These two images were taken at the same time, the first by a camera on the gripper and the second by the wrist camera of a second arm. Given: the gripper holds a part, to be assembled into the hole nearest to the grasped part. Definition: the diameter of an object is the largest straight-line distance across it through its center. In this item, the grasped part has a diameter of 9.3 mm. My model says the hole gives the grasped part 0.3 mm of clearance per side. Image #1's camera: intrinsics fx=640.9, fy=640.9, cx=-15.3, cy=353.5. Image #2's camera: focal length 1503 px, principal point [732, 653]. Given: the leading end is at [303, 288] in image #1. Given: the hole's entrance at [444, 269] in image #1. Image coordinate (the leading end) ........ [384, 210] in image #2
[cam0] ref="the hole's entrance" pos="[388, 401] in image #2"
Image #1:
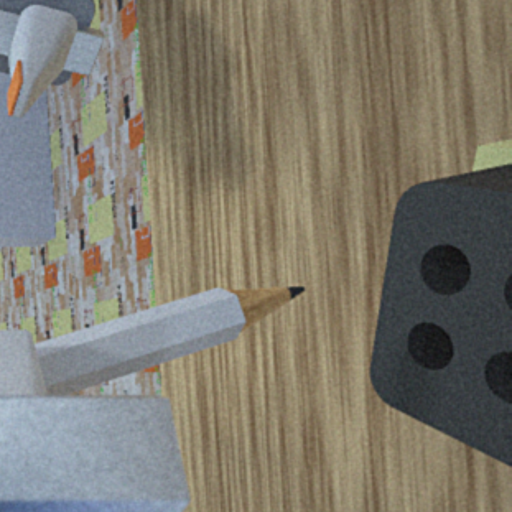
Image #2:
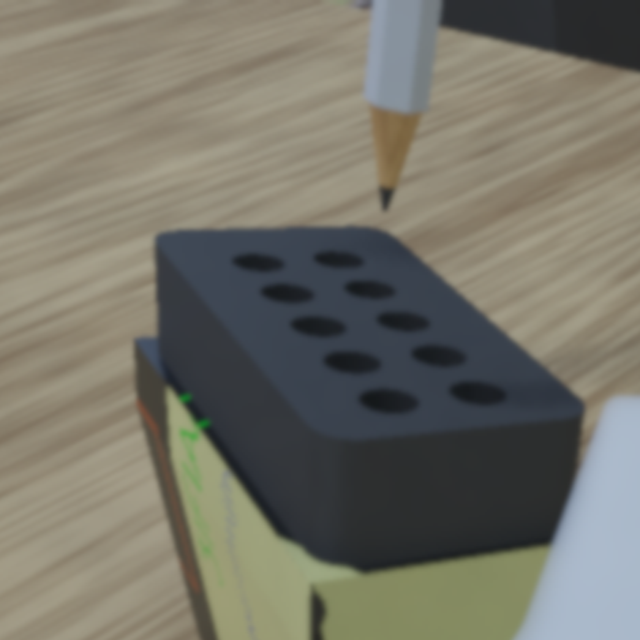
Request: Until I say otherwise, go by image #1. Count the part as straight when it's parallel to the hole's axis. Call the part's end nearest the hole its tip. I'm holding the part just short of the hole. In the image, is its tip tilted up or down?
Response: Up
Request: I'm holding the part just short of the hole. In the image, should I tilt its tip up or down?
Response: Down
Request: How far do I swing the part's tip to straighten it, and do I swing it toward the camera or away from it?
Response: 2°, away from the camera
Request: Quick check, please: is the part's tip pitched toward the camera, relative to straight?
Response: Yes
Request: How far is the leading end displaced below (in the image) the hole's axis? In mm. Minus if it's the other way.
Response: -3.0
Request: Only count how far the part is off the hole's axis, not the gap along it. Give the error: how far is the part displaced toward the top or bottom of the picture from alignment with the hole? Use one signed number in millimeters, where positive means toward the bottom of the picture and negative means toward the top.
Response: -3.0 mm
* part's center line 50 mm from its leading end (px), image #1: [45, 371]
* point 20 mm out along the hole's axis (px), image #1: [361, 291]
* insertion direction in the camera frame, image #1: [0.94, -0.23, 0.25]
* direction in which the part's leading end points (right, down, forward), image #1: [0.93, -0.28, 0.22]
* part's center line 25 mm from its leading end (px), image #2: [403, 38]
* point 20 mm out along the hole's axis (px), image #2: [394, 283]
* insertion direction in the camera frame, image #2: [-0.17, 0.83, 0.53]
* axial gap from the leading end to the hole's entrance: 32.0 mm
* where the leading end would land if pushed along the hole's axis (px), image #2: [375, 405]
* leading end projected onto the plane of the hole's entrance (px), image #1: [441, 254]
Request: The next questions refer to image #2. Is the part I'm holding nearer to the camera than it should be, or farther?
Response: It's nearer than it should be.
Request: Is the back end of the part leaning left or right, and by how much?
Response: Right, 3°
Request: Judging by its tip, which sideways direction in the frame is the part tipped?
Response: Left
